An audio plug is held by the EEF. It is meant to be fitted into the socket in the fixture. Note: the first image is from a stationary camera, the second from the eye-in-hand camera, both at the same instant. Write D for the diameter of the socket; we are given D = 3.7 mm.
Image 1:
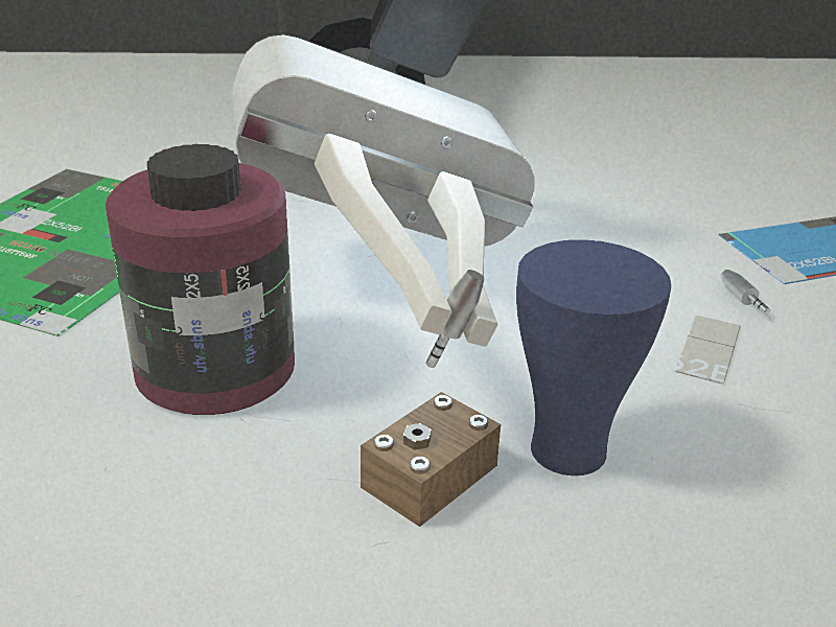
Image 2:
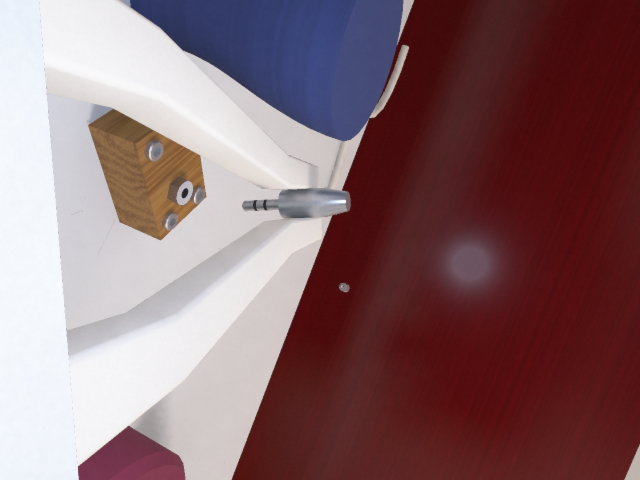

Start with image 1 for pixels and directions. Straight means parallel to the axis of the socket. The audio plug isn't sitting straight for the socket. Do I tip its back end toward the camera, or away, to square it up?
Toward
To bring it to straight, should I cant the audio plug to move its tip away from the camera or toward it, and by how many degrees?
Tip away from the camera, 4°
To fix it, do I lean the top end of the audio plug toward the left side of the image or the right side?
Left side
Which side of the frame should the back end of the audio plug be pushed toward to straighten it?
Left
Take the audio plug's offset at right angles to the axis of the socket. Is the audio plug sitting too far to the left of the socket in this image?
No
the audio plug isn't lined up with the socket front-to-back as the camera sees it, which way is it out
back, away from the camera
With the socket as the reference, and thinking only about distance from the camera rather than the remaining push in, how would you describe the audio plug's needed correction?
Closer to the camera
